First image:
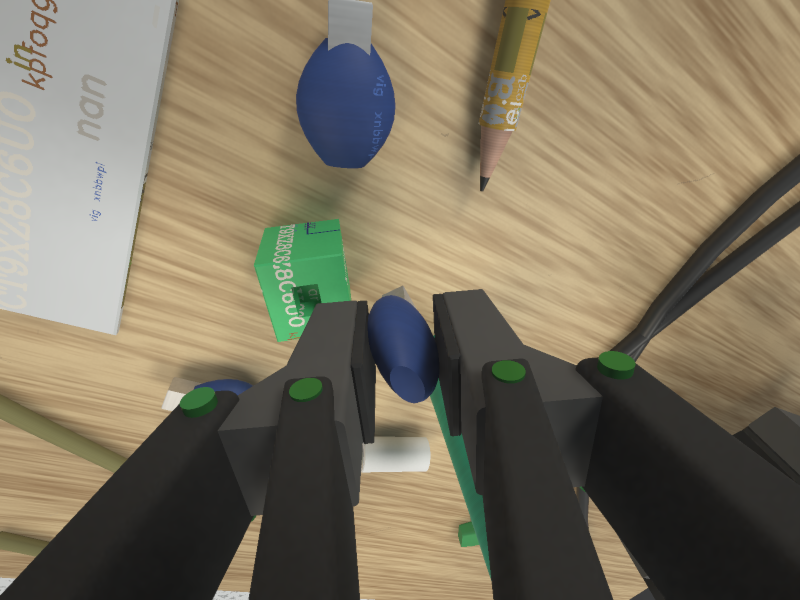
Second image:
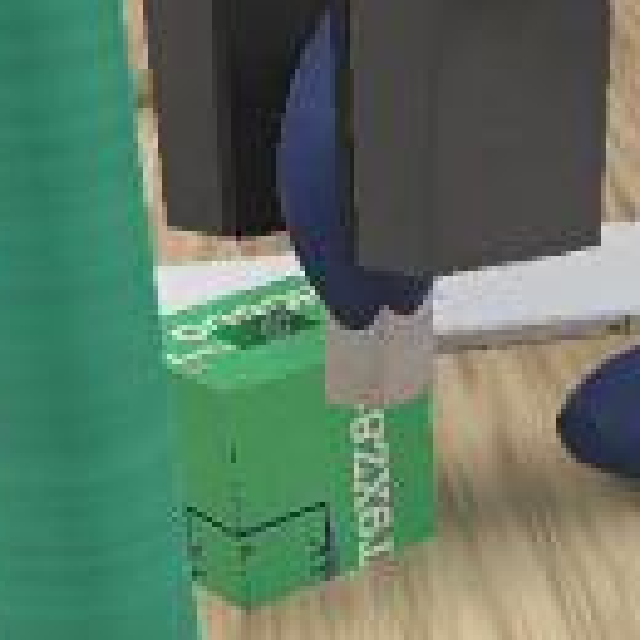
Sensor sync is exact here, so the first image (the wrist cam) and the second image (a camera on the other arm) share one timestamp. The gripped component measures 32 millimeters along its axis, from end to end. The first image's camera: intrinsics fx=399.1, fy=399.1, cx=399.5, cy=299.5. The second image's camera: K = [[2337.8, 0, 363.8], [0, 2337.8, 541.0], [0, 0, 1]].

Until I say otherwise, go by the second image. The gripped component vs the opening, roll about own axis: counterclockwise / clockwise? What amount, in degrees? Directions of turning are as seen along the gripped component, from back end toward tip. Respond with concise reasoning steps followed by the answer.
Across its tip, its midline runs from (353, 393) to (410, 398)
Matched to the opening, that would run from (361, 390) to (402, 401)
So it's rolled about 23° counterclockwise
=> counterclockwise, 23 deg

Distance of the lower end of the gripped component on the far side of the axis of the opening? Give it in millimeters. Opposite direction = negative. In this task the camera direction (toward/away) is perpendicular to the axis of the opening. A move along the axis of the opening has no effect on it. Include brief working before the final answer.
The second image: tip at (381, 395), opening at (263, 327)
The first image: tip at (400, 302), opening at (307, 301)
Let g be the gap along the axis, d the offset away from the second image's camera, and s the offset to the right in the second image
s ≈ 10.1 mm
In the second image it looks -6.5 mm out along the axis: 0.94 g + 0.35 d - 0.01 s = -6.5
In the first image it looks 22.9 mm across the axis (right is positive): -0.92 d + 0.38 s = 22.9
Solving: g = 0.9 mm, d = -20.7 mm
=> -20.7

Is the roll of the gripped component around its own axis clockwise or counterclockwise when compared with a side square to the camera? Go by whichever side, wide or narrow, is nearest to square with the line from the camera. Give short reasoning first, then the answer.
Across its tip, its midline runs from (353, 393) to (410, 398)
Square to the camera, that would run from (348, 397) to (414, 394)
So it's rolled about 30° clockwise
=> clockwise

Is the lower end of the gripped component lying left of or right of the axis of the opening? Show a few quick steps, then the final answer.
Tip at (381, 395), opening at (263, 327)
Gap along the axis ≈ 0.9 mm
Pushed straight in, it lands at (382, 405)
Its miss has a component of 112.9 px right
Scale that way ≈ 11.2 px/mm
Offset = 112.9 / 11.2 = 10.1 mm
=> right

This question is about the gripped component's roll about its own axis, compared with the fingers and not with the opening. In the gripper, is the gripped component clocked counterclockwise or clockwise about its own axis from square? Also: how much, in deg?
counterclockwise, 23 deg

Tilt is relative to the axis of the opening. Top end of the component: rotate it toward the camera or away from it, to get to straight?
Toward

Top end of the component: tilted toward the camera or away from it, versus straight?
Away

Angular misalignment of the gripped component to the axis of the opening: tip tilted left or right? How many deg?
left, 1 deg
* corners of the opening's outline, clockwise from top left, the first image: (290, 287), (317, 283), (324, 313), (298, 317)
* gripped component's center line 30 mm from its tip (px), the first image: (406, 377)
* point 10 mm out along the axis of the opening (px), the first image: (306, 325)
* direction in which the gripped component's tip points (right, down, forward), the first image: [-0.04, -0.46, 0.89]
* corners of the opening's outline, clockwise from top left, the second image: (204, 331), (282, 307), (322, 323), (244, 349)
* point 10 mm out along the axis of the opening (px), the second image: (255, 225)
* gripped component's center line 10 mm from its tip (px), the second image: (377, 279)
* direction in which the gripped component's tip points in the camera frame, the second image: [0.04, 0.95, 0.29]
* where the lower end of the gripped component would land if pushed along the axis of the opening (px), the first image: (399, 300)

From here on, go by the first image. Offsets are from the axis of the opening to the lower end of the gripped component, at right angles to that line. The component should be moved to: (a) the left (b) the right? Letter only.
a

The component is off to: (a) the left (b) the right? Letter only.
b
